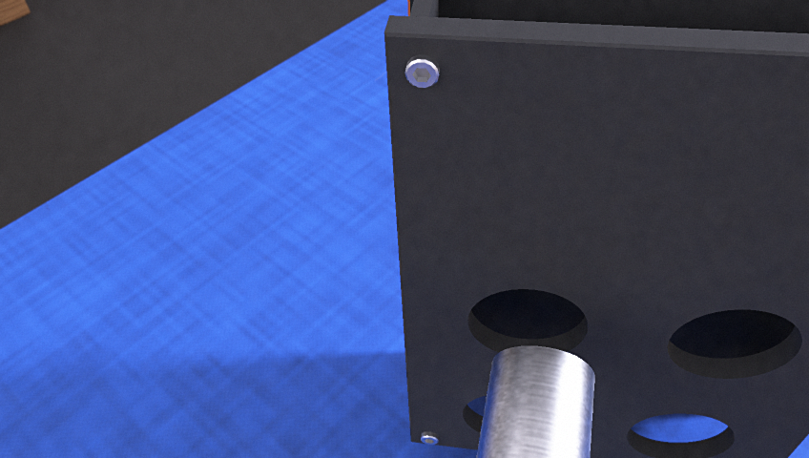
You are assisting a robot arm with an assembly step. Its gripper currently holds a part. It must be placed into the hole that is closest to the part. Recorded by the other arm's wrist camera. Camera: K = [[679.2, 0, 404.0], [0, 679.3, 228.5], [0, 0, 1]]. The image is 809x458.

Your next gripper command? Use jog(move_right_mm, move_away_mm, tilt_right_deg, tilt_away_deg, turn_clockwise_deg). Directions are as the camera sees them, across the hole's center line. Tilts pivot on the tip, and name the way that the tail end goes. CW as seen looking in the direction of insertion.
jog(-3.2, 4.1, 5, -5, 0)
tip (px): [542, 371]
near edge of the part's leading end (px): [543, 346]
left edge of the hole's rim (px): [467, 323]
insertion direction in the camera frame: [0.15, -0.73, 0.67]
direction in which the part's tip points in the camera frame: [0.22, -0.78, 0.59]
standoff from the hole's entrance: 13.2 mm
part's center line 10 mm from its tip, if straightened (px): [541, 419]
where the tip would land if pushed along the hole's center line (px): [543, 314]
